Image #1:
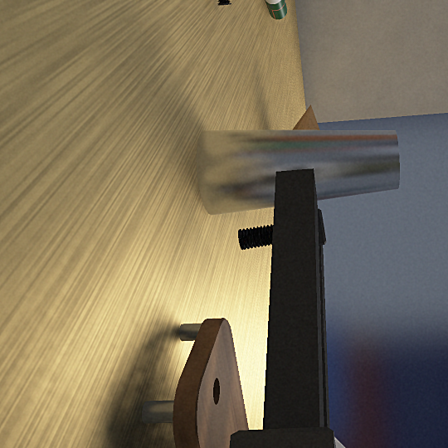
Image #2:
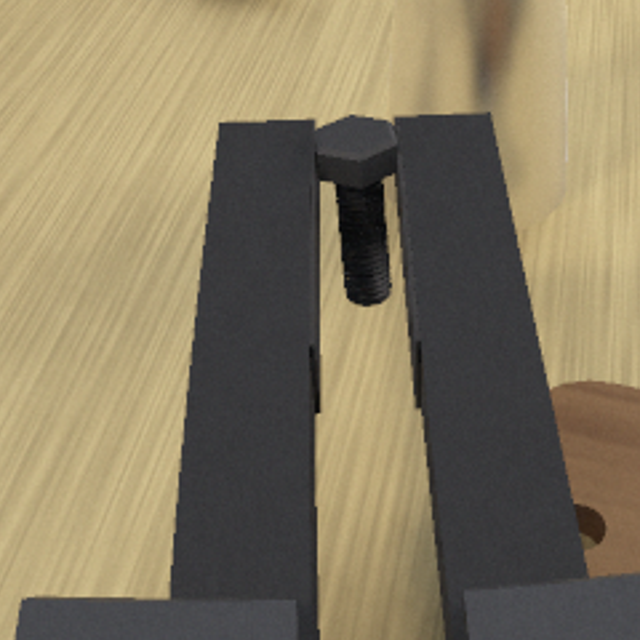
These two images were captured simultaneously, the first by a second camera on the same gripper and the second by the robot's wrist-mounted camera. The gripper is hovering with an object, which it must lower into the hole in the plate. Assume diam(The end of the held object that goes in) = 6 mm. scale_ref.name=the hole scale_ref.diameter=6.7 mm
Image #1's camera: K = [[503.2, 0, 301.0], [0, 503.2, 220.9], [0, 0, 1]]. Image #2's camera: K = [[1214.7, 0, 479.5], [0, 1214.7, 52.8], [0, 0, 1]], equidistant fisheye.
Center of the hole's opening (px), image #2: (576, 527)
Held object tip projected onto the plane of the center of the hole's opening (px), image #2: (370, 334)
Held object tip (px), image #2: (368, 293)
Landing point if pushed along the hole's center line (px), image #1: (214, 241)
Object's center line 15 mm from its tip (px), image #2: (359, 192)
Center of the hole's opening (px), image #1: (216, 391)
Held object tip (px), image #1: (240, 239)
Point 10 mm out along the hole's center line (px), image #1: (254, 390)
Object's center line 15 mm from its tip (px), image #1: (294, 231)
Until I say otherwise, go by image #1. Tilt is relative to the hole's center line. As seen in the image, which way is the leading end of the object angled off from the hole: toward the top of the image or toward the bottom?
bottom
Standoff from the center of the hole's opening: 7.3 mm
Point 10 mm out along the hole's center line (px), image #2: (584, 471)
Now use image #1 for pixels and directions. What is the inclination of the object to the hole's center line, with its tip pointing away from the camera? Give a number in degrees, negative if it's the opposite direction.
-1
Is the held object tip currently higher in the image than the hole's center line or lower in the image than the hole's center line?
Higher
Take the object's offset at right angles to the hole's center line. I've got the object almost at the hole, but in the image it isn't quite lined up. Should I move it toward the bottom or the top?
bottom
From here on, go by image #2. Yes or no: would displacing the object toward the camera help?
Yes
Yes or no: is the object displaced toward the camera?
No
